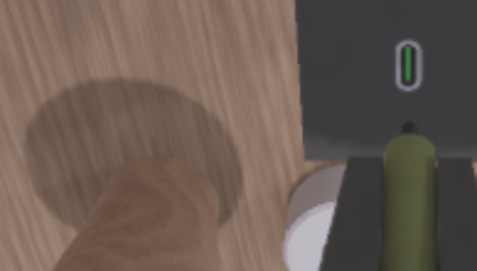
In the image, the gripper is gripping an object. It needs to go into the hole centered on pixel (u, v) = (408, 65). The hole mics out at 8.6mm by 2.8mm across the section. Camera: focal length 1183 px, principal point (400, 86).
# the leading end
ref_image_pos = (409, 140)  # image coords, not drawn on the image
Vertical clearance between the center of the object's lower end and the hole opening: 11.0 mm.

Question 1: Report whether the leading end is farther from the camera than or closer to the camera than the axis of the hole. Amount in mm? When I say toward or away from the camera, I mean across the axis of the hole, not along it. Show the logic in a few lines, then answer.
Leading end at (409, 140), hole at (408, 65)
Gap along the axis ≈ 11.0 mm
Pushed straight in, it lands at (409, 102)
Its miss has a component of 36.8 px farther from the camera
Scale that way ≈ 4.82 px/mm
Offset = 36.8 / 4.82 = 7.6 mm
Answer: farther, 7.6 mm
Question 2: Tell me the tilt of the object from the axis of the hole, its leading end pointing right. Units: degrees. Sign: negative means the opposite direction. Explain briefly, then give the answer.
Leading end at (409, 140)
30 mm back along its center line: (409, 264)
If it were straight, that would be at (409, 264)
The difference has a component of 0.0 px right
At about 6.89 px/mm, that's 0.0 / 6.89 = 0.0 mm
Its rear end leans asin(0.0 / 30) = 0° that way
Answer: 0
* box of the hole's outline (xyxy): [400, 44, 416, 86]
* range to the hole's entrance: 20.1 cm
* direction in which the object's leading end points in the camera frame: [0.01, -0.56, 0.83]
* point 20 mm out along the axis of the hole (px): (407, 136)
